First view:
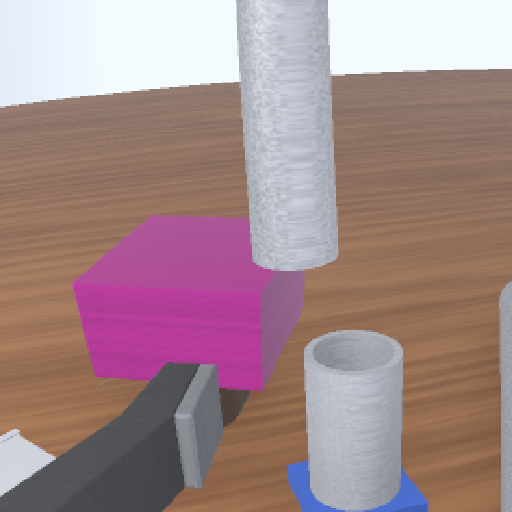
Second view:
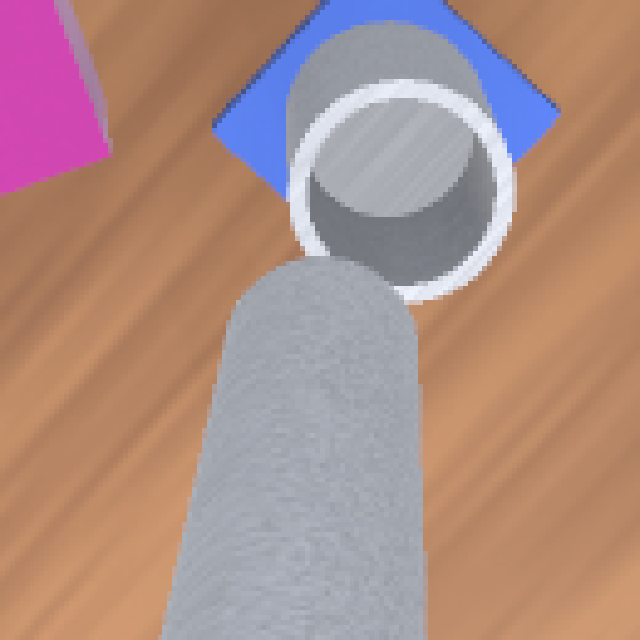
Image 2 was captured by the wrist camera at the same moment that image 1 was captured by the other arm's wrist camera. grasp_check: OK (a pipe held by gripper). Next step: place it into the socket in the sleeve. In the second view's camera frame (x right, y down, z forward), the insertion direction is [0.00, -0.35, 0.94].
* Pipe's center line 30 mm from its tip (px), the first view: (285, 68)
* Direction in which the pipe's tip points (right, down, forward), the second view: [0.05, -0.34, 0.94]
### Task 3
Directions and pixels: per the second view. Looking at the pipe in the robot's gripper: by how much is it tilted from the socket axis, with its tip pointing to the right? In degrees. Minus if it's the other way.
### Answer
3
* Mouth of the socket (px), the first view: (353, 351)
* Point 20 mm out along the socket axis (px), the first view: (352, 242)
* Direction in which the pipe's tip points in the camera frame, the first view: [0.02, 0.93, 0.37]
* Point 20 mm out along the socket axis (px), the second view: (415, 252)
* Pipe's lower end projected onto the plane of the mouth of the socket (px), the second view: (315, 288)
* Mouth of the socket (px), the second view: (402, 193)
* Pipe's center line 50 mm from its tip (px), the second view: (301, 575)
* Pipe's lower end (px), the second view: (321, 352)
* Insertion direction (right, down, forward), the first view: [-0.02, 0.92, 0.40]
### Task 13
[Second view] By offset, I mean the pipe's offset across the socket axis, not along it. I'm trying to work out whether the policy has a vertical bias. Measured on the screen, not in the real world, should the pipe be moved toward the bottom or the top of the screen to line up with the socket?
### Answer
Top
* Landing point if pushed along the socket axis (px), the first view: (299, 361)
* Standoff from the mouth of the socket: 19.0 mm
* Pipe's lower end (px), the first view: (295, 255)
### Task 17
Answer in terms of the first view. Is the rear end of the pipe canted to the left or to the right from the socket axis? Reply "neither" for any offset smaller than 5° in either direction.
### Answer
neither
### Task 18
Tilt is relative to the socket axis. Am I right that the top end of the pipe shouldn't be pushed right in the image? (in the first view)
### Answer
No
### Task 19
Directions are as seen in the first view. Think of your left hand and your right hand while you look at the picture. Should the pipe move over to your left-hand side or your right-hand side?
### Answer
It should move over to the right-hand side.
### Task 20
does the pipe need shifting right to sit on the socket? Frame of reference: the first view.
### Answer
yes
